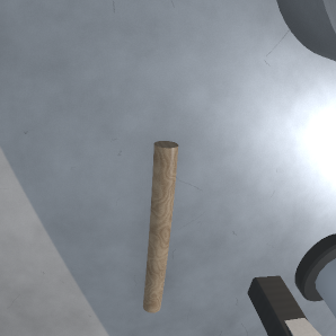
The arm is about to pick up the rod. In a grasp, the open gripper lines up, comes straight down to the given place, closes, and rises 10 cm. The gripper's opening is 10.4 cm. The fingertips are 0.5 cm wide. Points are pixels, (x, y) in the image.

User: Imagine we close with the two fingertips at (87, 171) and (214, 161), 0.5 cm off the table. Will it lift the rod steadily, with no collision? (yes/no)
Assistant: yes
